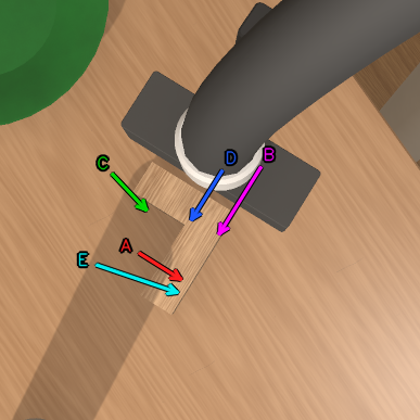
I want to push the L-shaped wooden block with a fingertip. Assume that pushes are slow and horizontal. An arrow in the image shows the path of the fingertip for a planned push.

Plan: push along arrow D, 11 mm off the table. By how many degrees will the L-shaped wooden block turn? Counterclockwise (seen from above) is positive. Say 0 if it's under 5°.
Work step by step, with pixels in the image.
The push goes from (222, 171) to (191, 219).
In the image, it goes mostly down.
The center of mass is at (181, 234).
The push's line passes through the center of mass.
Pushing down, through the center of mass, slides it with almost no turn.
Answer: 0
